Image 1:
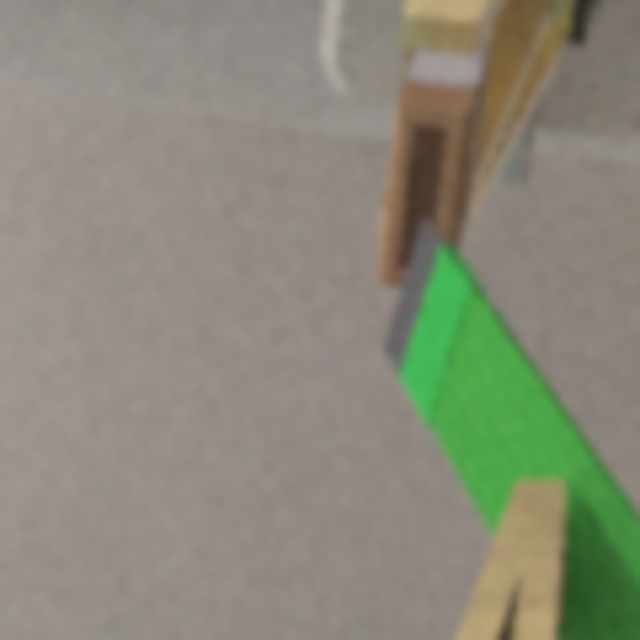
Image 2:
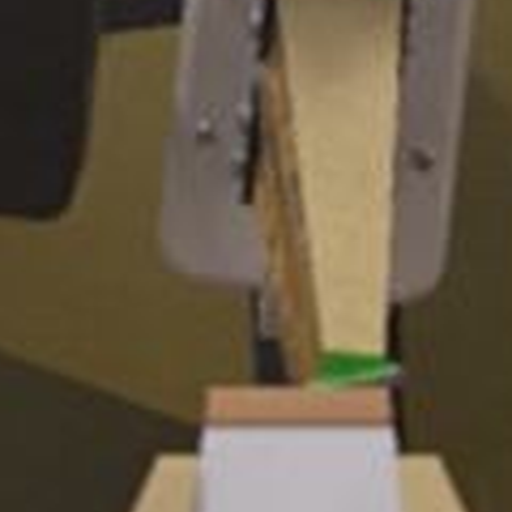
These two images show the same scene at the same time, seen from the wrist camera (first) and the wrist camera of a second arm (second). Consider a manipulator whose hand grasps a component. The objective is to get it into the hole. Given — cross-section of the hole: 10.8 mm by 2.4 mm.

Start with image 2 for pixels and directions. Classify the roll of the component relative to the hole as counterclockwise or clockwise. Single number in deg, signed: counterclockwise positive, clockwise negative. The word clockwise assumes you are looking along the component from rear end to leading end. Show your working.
Across its leading end, its midline runs from [291, 401] to [404, 377]
Matched to the hole, that would run from [290, 388] to [405, 390]
So it's rolled about 12° clockwise
Answer: -12

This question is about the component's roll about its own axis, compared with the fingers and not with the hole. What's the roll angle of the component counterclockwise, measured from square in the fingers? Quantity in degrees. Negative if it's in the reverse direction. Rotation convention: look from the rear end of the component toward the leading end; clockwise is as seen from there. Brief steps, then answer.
Across its leading end, its midline runs from [291, 401] to [404, 377]
Square in the fingers, that would run from [291, 380] to [405, 398]
So it's rolled about 19° clockwise
Answer: -19

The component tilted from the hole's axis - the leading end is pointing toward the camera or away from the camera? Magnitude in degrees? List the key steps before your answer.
Leading end at [348, 389]
30 mm back along its center line: [351, 379]
If it were straight, that would be at [338, 242]
The difference has a component of 124.8 px away from the camera
At about 9.76 px/mm, that's 124.8 / 9.76 = 12.8 mm
Its rear end leans asin(12.8 / 30) = 25° that way, so its leading end points toward the camera
Answer: 25° toward
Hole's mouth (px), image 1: [423, 198]
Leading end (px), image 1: [409, 284]
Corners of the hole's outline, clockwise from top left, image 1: [415, 125], [447, 128], [430, 272], [399, 268]
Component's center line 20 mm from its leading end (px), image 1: [509, 442]
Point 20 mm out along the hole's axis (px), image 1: [386, 323]
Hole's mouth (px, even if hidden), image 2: [298, 421]
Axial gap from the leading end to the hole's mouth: 5.2 mm
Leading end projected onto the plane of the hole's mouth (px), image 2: [350, 422]
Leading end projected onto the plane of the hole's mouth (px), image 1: [418, 253]
